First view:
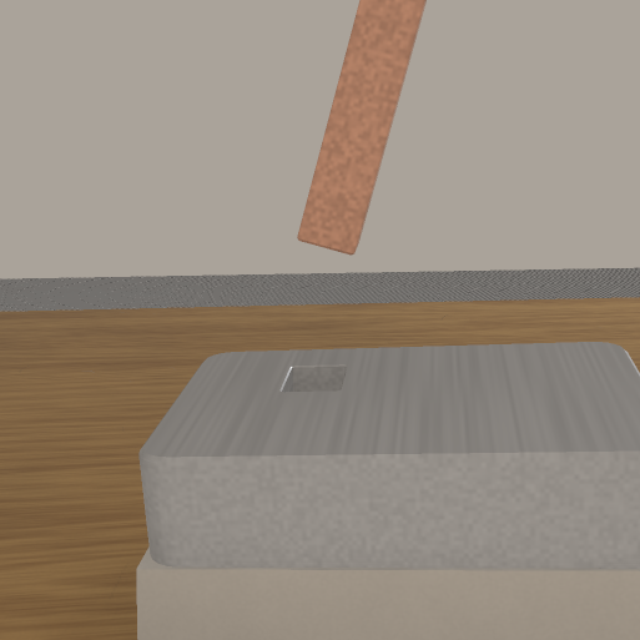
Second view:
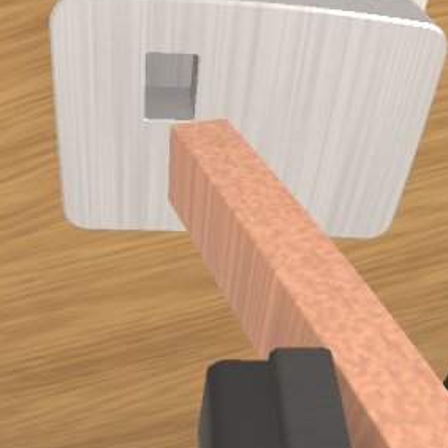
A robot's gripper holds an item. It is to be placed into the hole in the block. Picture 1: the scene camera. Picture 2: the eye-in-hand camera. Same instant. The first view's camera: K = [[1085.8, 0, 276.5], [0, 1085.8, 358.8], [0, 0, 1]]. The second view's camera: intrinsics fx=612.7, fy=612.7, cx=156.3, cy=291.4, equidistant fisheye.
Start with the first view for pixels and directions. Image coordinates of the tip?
(328, 242)

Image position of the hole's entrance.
(314, 377)

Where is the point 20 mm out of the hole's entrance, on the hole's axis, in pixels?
(308, 274)

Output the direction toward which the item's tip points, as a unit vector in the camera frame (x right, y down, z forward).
[-0.25, 0.93, 0.26]

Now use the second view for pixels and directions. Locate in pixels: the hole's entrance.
(170, 88)

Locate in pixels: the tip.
(196, 159)

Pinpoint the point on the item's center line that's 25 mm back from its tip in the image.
(256, 243)

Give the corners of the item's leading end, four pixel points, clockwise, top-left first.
(171, 126), (224, 119), (218, 189), (169, 197)

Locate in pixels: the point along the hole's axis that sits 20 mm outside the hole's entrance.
(172, 138)

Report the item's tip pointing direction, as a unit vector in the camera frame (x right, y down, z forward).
[-0.31, -0.66, 0.69]

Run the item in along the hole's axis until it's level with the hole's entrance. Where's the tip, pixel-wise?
(190, 91)

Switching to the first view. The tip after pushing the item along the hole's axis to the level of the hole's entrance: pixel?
(336, 378)

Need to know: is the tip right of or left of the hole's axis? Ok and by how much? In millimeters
4.0 mm right

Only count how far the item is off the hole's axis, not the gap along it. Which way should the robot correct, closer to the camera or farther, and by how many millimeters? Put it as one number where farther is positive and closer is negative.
+1.1 mm

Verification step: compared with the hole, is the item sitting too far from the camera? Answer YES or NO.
NO

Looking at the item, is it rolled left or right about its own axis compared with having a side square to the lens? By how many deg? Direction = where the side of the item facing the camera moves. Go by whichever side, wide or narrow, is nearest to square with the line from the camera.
2° left

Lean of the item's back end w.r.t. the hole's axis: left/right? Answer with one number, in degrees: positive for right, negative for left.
18
